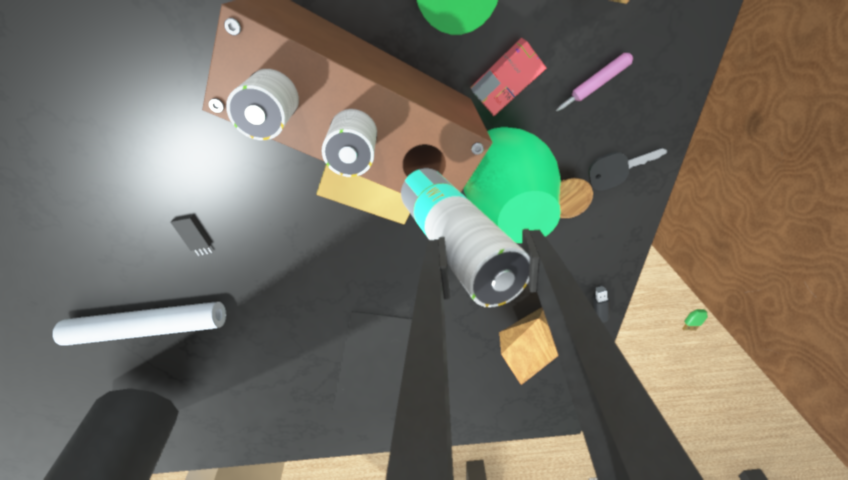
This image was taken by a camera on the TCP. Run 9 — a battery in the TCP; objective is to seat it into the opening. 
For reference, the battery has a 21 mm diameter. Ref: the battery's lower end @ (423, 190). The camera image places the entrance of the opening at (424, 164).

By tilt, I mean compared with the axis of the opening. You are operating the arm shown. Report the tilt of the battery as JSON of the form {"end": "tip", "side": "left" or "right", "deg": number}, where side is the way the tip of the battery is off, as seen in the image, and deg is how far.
{"end": "tip", "side": "left", "deg": 17.0}

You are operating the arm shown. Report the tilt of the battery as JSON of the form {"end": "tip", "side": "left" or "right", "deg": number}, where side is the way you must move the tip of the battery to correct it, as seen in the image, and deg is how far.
{"end": "tip", "side": "right", "deg": 17.0}

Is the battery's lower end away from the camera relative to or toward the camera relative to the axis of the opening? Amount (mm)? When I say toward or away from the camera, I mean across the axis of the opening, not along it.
Away, 0.7 mm

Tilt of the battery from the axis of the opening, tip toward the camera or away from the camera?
Away

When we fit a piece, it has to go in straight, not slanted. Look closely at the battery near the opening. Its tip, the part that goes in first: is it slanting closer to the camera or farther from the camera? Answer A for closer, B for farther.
B
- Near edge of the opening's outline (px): (421, 144)
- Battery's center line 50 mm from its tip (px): (472, 246)
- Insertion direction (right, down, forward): [-0.07, -0.59, 0.80]
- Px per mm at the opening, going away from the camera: 1.9
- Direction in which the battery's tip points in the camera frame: [-0.35, -0.47, 0.81]
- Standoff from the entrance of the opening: 24.5 mm
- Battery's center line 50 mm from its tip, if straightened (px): (431, 263)
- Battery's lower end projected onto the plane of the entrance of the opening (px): (420, 166)
